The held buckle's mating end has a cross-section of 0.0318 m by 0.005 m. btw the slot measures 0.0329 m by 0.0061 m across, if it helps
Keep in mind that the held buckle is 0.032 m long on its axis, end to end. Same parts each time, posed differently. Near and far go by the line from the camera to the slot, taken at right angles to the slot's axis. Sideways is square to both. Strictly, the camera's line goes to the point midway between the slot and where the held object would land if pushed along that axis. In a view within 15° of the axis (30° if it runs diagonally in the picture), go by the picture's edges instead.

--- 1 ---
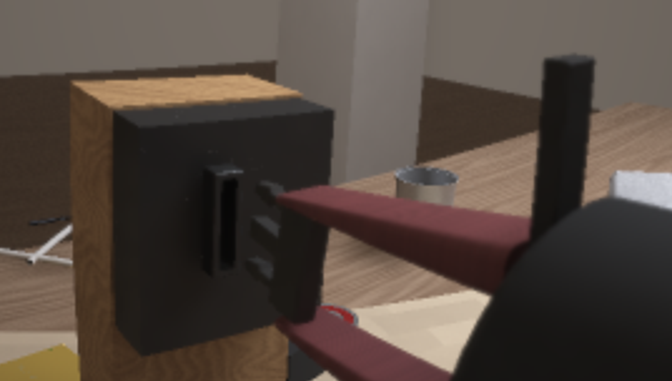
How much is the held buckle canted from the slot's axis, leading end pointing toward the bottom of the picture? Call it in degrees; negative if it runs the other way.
-4
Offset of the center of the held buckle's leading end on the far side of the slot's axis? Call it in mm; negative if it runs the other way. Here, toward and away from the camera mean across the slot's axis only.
-4.6
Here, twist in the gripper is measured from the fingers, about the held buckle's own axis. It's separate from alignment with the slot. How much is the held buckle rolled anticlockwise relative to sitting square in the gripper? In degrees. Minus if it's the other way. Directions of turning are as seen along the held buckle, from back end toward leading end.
-6
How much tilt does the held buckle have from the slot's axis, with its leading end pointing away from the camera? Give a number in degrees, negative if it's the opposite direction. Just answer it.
2
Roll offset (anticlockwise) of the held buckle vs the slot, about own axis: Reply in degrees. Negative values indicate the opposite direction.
-4
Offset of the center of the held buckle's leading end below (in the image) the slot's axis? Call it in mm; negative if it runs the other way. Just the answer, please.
-5.1
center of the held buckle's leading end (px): (257, 225)
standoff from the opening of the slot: 18.0 mm

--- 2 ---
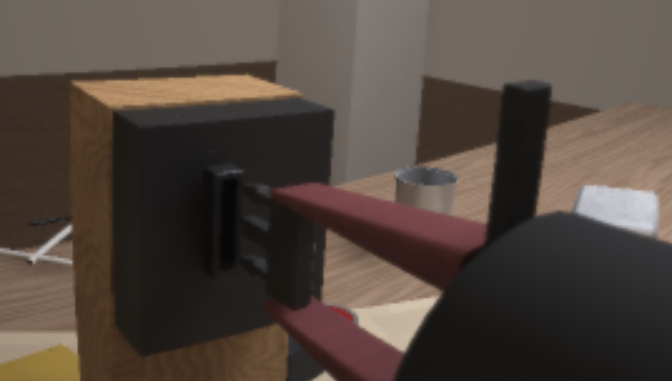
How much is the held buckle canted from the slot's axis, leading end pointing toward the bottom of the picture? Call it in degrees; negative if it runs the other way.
2
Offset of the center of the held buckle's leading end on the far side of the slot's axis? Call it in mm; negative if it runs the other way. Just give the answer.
5.3
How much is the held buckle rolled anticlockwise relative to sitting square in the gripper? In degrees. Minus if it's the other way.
-2
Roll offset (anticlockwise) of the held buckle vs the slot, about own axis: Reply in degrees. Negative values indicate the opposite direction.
-2
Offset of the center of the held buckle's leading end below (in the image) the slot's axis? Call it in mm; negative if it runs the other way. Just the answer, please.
-3.7
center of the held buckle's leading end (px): (247, 225)
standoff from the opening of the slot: 1.6 mm

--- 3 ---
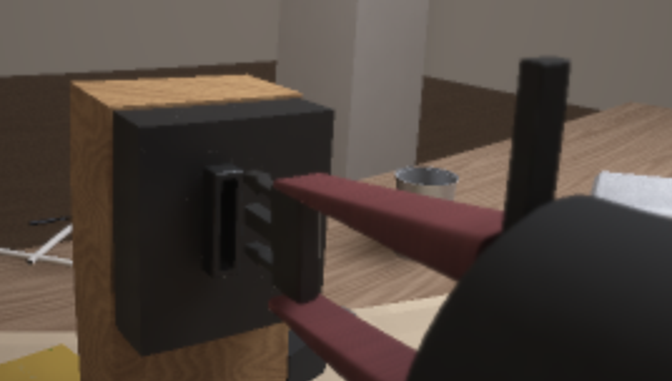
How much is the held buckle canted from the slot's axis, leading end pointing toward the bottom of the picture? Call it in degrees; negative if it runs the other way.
-2
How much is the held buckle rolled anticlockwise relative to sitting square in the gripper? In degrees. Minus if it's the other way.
5
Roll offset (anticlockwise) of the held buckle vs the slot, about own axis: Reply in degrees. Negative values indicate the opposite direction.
5
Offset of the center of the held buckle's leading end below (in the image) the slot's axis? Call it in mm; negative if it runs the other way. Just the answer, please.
-7.4
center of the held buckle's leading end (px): (250, 212)
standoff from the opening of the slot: 8.9 mm

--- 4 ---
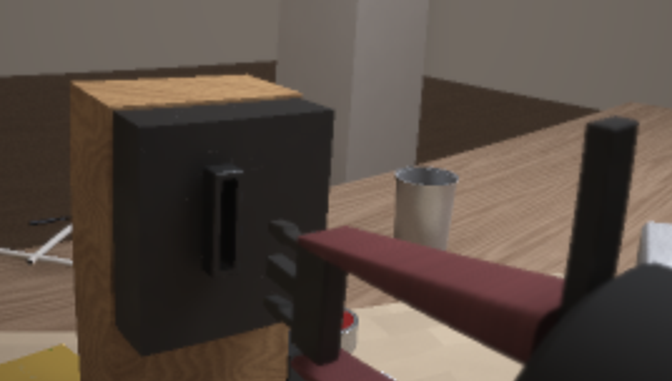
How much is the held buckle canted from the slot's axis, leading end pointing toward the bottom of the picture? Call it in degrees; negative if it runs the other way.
-3
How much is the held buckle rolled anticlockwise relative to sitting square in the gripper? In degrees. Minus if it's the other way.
0
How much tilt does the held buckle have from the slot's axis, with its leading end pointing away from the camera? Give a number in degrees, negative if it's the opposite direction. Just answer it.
2
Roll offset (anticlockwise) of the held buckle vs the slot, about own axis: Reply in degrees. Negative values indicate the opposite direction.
0
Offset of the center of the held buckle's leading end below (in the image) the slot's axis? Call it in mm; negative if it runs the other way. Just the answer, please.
2.2
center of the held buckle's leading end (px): (273, 263)
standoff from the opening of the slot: 28.6 mm

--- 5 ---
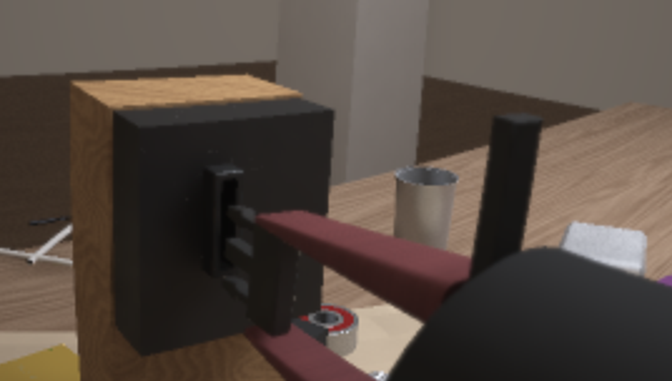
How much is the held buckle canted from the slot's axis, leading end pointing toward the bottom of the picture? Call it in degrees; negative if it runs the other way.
0
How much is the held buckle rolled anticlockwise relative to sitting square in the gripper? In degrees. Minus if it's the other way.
0
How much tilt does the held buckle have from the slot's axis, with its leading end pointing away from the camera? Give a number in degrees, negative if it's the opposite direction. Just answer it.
0
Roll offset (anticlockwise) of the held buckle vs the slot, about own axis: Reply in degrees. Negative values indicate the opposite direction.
-3
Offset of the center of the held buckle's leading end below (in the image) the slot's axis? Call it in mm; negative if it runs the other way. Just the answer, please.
5.3
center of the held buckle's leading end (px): (230, 246)
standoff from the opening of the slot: 2.7 mm

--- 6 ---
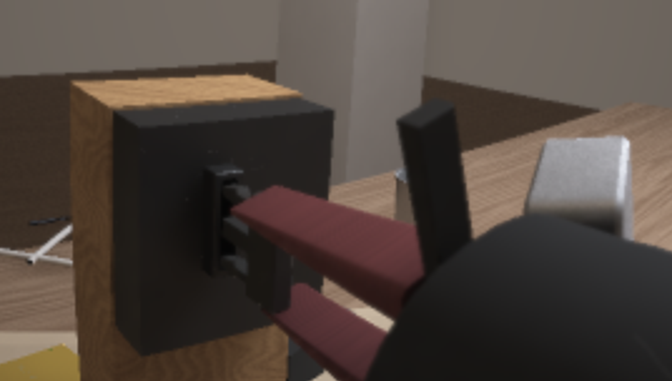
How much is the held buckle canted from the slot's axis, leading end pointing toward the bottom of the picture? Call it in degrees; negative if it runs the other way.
0
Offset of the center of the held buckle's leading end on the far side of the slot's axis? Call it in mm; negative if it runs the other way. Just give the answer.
-0.1
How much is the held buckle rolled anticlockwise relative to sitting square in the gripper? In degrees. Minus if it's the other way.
-19
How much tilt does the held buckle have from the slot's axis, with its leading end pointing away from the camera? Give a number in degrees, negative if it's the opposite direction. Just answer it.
0
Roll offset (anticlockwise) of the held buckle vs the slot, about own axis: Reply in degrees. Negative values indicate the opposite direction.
0
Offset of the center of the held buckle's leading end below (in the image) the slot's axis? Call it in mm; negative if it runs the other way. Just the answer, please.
0.0
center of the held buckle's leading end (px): (228, 225)
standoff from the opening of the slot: 0.2 mm

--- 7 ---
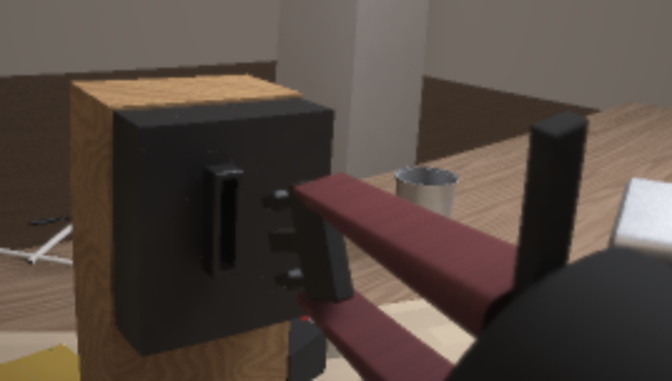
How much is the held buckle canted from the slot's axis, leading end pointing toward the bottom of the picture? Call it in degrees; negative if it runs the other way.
16
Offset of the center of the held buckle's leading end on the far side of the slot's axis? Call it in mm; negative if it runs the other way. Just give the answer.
6.6
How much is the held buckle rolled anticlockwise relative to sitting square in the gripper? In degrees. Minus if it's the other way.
-10
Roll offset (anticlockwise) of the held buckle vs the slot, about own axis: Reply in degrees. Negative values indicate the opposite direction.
1
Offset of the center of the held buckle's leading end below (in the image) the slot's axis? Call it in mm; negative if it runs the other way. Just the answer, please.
-4.2
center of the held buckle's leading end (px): (274, 240)
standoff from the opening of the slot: 16.0 mm

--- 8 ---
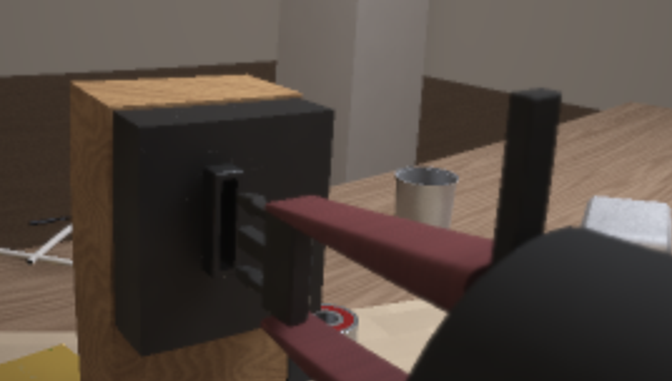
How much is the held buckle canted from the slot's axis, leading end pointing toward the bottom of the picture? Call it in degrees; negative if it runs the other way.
0
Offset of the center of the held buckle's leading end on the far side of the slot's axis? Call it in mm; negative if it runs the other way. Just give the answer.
0.0
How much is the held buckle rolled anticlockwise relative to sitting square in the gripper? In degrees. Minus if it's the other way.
0
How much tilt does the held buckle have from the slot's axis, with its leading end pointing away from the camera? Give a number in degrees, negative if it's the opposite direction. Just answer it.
0
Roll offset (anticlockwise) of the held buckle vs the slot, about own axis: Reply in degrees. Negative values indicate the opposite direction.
0
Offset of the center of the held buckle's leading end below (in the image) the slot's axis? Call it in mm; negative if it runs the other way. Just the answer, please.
0.0
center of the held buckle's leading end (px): (242, 235)
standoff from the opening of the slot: 9.1 mm
